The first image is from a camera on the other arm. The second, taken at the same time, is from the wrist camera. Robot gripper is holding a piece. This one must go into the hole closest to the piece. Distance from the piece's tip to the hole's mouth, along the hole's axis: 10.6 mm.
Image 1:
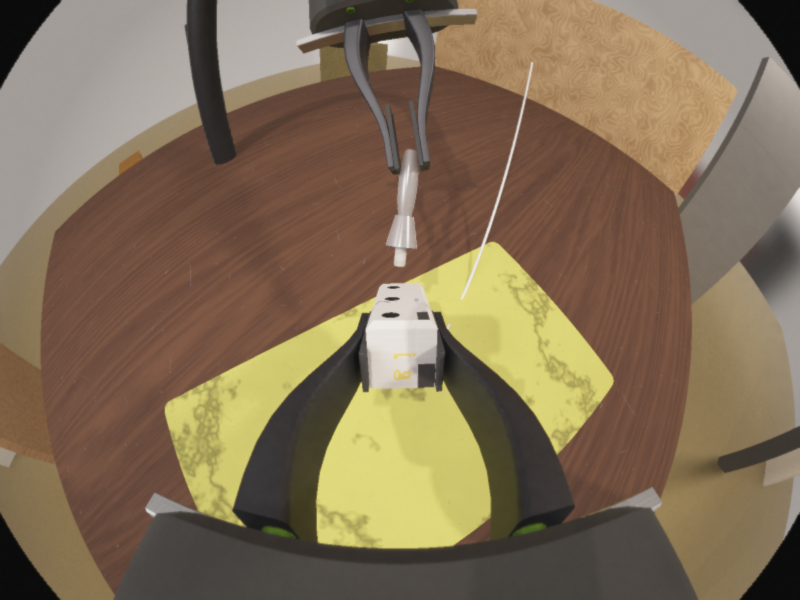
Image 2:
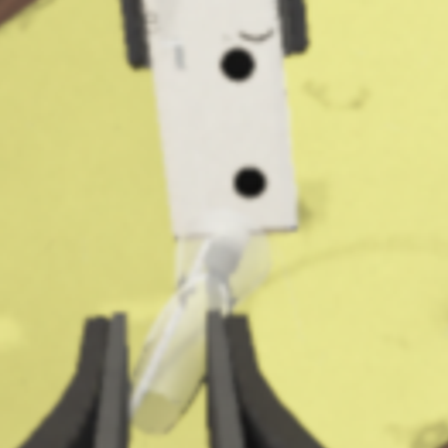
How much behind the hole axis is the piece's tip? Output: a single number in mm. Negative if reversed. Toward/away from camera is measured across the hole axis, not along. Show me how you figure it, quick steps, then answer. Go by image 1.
Image 1: tip at [399, 265], hole at [393, 287]
Image 2: tip at [233, 233], hole at [249, 182]
Let g be the gap along the axis, d the offset away from image 1's camera, and s the offset to the right in image 1
s ≈ 3.4 mm
In image 1 it looks 11.8 mm out along the axis: 0.98 g + 0.22 d = 11.8
In image 2 it looks 9.8 mm out along the axis: 0.27 g + 0.94 d + 0.22 s = 9.8
Solving: g = 10.6 mm, d = 6.6 mm
Answer: 6.6
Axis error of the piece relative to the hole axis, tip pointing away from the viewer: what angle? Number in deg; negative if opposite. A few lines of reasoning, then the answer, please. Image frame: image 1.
If it were straight, the piece would be seen about 82° from end-on
It's seen about 84° from end-on
Its back end leans 84 - 82 = 2° away from the viewer, so its tip points toward the viewer
Answer: -2
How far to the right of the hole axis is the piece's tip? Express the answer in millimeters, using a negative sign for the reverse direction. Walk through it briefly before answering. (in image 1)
Tip at [399, 265], hole at [393, 287]
Gap along the axis ≈ 10.6 mm
Pushed straight in, it lands at [399, 284]
Its miss has a component of 6.1 px to the right
Scale that way ≈ 1.83 px/mm
Offset = 6.1 / 1.83 = 3.3 mm
Answer: 3.3
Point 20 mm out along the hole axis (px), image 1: [392, 250]
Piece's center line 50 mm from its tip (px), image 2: [175, 360]
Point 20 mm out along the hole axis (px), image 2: [245, 213]
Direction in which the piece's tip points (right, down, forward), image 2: [0.24, -0.39, 0.89]
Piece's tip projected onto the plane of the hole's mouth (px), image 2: [236, 216]
